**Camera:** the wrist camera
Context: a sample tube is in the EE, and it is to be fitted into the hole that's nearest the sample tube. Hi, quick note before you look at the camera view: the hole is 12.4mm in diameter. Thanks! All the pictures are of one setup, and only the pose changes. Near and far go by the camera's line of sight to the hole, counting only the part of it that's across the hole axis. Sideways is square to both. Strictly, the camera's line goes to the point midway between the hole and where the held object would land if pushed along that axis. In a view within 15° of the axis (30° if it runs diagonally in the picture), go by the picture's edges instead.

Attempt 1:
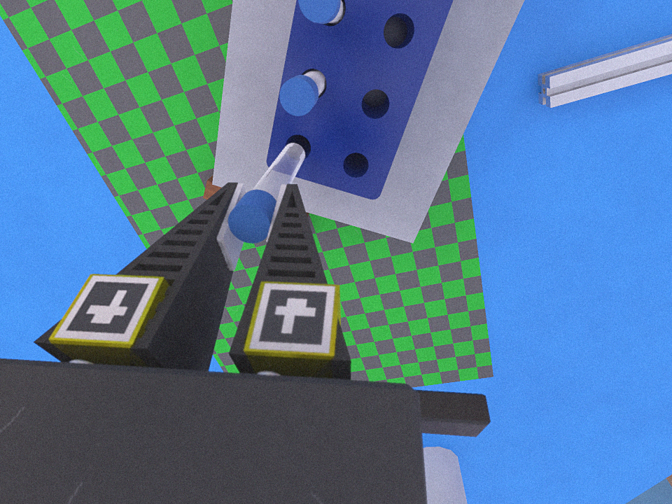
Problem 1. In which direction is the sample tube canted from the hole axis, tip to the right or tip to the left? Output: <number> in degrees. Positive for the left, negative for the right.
0

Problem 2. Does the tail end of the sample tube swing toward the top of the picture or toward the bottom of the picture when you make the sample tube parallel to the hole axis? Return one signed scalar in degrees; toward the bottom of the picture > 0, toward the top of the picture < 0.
0

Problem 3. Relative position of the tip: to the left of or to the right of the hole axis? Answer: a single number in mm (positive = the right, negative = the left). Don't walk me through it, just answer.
0.0
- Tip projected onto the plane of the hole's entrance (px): (298,147)

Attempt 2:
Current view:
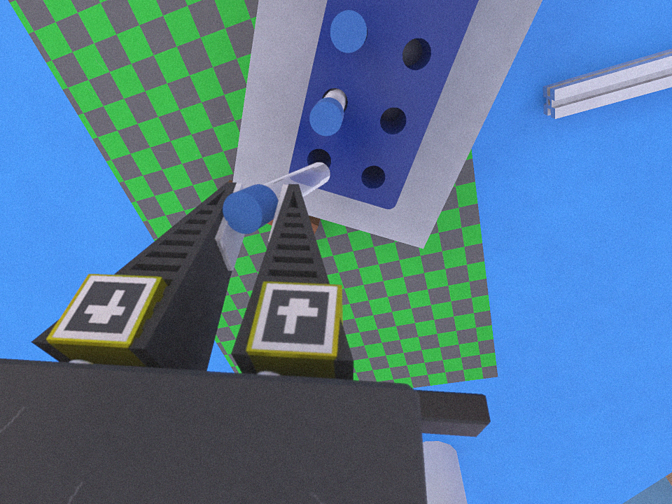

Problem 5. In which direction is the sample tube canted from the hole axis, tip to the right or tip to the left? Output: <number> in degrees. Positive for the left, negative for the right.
-13

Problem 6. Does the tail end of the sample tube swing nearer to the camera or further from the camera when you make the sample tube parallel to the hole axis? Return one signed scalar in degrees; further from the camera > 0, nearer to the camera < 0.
+5

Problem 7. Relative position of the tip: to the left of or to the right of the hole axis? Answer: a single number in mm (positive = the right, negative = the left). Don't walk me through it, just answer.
+2.6
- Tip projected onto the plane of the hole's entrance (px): (324,160)
